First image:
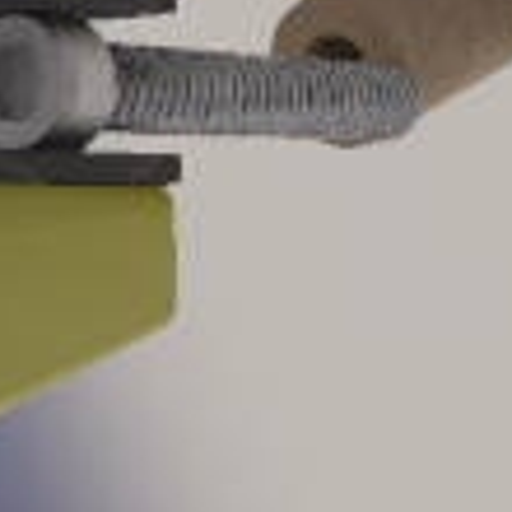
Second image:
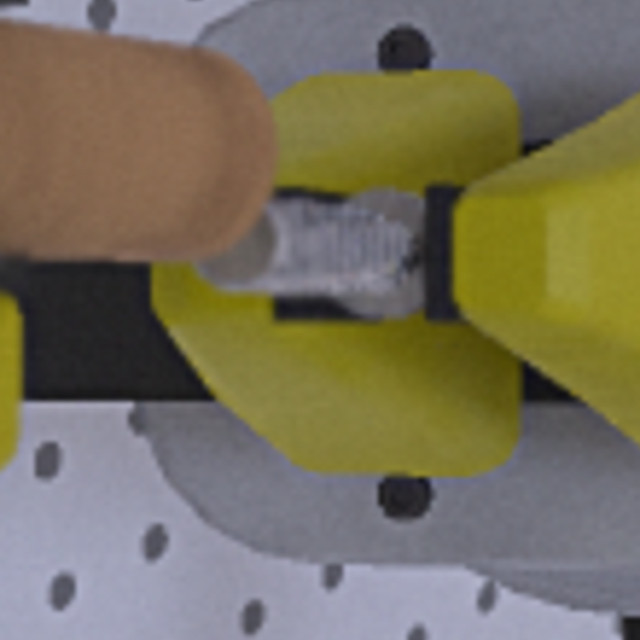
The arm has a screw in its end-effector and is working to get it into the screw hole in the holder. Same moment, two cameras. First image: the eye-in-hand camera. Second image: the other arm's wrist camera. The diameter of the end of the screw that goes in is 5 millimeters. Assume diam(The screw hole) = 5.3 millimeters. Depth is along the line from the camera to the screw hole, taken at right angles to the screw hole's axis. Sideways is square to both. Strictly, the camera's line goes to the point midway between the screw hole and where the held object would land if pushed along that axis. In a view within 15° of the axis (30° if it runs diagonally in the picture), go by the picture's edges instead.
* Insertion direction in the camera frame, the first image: [0.49, -0.30, 0.82]

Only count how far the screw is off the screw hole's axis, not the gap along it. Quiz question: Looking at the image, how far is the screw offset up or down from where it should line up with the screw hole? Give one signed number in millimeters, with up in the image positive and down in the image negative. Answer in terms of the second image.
-4 mm

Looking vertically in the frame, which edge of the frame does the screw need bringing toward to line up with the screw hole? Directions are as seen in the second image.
The top edge

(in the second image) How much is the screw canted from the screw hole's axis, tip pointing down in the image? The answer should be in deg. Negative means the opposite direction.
-1
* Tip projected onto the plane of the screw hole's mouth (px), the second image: (226, 240)
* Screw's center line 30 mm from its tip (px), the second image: (364, 252)
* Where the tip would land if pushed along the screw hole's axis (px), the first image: (397, 100)

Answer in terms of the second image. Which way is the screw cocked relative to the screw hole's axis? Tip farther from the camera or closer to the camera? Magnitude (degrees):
Closer, 17 degrees

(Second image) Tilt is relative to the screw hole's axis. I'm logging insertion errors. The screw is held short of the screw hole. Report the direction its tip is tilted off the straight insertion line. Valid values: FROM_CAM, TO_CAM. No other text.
TO_CAM
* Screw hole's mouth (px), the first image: (335, 72)
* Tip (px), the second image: (235, 241)

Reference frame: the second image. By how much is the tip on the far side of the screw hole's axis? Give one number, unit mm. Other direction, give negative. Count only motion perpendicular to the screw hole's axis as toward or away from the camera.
-2

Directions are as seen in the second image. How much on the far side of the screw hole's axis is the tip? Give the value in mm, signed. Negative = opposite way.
-2
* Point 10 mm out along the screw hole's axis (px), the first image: (256, 113)
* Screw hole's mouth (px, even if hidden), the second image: (189, 154)
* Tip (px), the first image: (391, 103)
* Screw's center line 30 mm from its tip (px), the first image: (109, 87)

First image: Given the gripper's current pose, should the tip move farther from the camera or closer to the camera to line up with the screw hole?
Farther

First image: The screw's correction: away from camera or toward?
Away from the camera.
